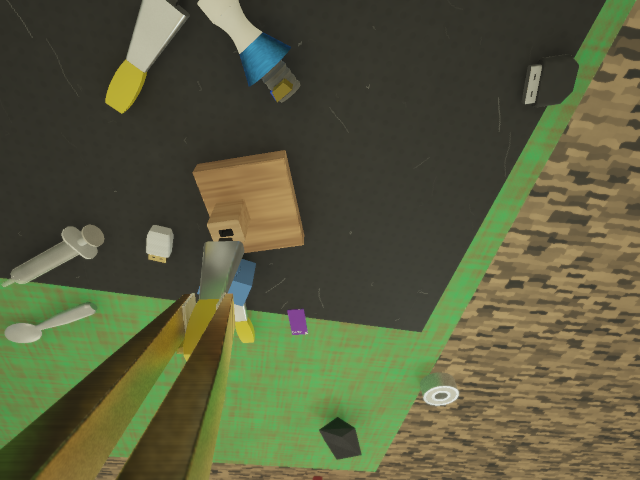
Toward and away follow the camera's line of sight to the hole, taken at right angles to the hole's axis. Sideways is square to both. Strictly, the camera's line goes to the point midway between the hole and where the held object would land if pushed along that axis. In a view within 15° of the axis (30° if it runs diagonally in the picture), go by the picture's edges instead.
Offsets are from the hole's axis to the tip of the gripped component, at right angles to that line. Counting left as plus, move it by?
2 mm
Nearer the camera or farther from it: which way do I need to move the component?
Farther from it.
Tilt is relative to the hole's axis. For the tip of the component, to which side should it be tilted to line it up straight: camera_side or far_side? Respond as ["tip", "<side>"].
["tip", "far_side"]
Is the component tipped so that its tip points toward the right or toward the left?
Its tip points toward the left.
